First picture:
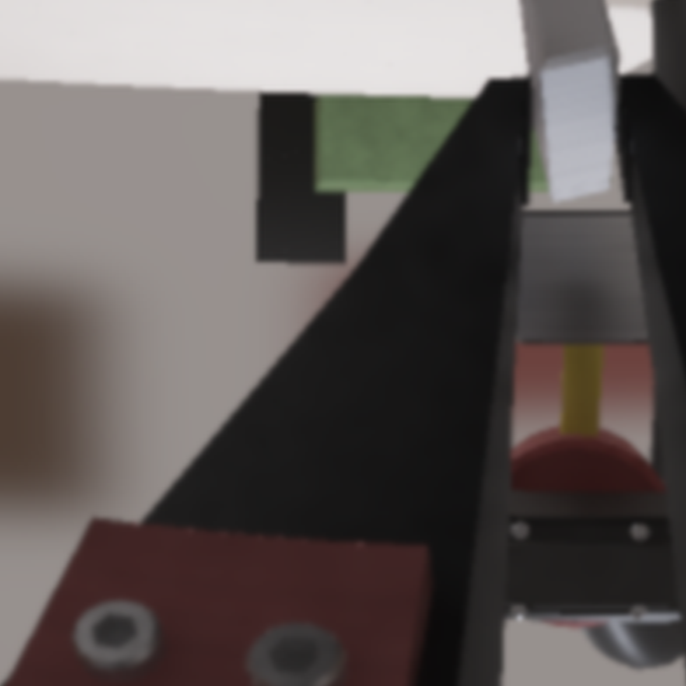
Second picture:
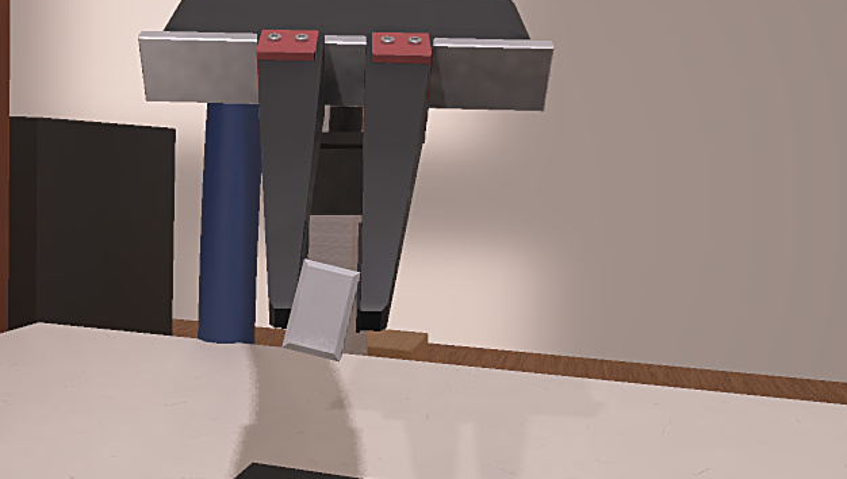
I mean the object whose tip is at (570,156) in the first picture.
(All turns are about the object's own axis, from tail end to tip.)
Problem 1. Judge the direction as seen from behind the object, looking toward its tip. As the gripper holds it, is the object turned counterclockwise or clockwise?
Counterclockwise
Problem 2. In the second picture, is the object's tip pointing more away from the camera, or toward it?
Toward
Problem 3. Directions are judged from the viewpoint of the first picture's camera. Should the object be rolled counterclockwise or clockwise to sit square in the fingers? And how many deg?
12 deg clockwise
